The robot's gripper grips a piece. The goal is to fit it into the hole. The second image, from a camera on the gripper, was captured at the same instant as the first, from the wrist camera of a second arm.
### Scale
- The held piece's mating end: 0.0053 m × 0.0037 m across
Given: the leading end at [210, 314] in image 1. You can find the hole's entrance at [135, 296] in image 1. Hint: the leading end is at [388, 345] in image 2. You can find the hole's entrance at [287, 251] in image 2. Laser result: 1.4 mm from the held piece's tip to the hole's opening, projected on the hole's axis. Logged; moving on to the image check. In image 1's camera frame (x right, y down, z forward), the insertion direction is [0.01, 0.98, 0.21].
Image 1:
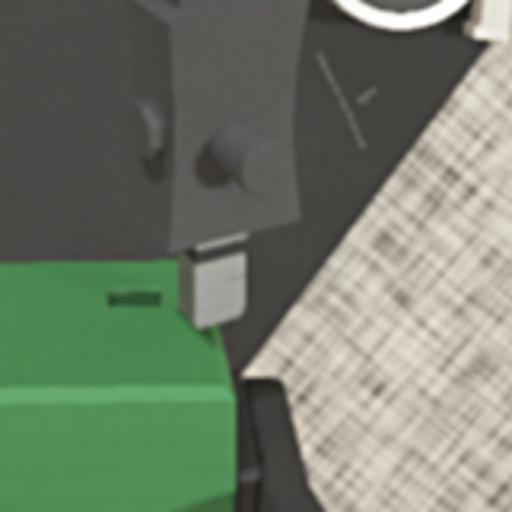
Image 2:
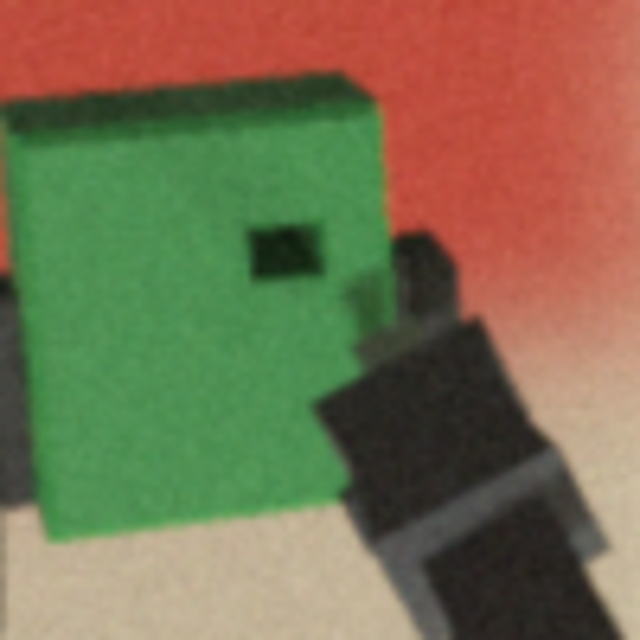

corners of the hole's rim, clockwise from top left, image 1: [108, 289], [162, 288], [164, 304], [108, 305]
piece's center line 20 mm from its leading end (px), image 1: [213, 131]
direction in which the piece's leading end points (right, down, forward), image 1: [0.02, 0.93, 0.37]
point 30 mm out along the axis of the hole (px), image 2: [368, 350]
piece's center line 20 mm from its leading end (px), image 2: [447, 459]
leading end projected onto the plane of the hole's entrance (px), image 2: [384, 340]
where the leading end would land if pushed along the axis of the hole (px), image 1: [210, 328]

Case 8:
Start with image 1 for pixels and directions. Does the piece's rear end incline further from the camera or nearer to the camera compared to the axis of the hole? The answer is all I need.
nearer

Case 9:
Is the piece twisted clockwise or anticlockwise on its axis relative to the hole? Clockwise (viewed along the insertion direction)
anticlockwise

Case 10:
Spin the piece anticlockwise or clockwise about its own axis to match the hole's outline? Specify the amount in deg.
24 deg clockwise

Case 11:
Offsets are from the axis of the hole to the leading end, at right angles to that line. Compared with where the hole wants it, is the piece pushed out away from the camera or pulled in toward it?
Pulled in

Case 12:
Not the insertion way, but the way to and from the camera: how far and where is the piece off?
7.3 mm too close to the camera

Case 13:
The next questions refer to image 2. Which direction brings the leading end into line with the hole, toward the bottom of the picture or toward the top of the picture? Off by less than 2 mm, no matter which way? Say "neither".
up

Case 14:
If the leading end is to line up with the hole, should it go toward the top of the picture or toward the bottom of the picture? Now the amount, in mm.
7.6 mm up
